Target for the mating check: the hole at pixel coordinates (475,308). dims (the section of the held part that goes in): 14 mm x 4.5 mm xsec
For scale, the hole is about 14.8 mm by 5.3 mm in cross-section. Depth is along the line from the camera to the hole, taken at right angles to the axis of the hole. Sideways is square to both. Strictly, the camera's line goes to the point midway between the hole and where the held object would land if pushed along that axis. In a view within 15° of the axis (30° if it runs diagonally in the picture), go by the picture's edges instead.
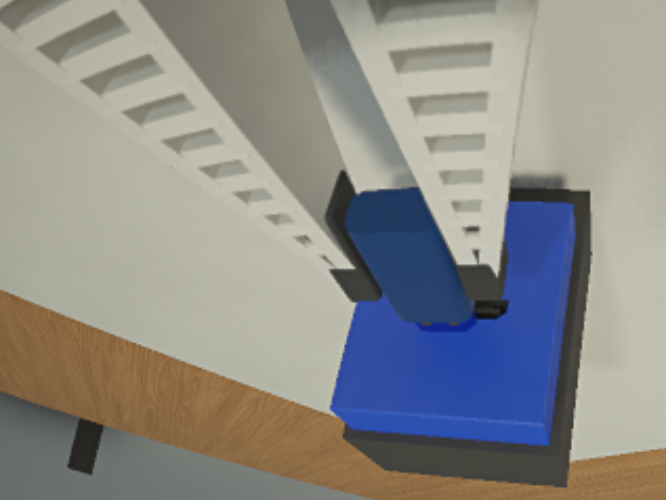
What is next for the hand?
Tilt the held part's tail end 4° further from the camera, pivoting on its tip. Turn it 3° clockwise, as seen from its tail end. Move the held part 7 mm to the right and 1 mm further from the camera. Then guide it straight in.
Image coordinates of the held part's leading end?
[445, 322]
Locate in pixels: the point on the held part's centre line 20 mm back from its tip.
[424, 278]
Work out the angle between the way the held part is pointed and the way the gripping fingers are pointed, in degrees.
4
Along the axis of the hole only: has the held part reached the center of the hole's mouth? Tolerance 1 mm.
Yes
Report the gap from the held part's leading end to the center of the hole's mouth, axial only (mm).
0
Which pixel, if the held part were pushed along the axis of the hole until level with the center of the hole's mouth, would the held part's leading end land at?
[445, 323]
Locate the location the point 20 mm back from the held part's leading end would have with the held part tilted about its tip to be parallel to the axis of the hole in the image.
[421, 274]
